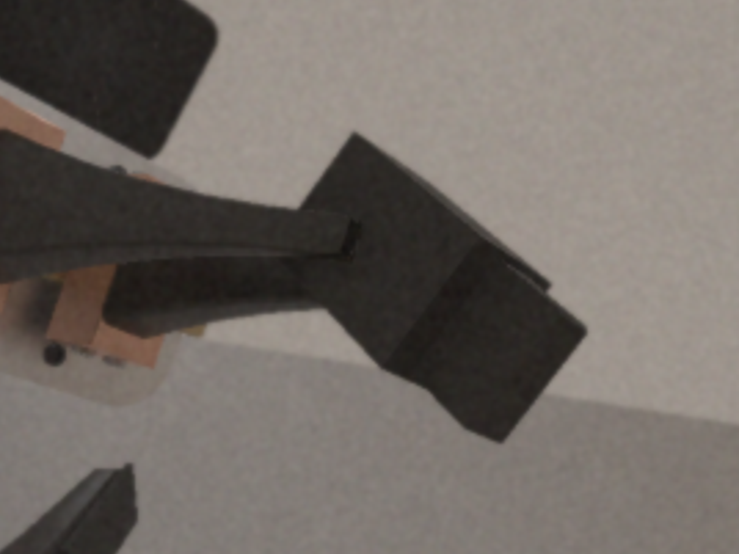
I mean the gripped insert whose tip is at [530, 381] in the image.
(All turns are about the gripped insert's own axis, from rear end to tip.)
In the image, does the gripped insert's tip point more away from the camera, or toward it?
toward
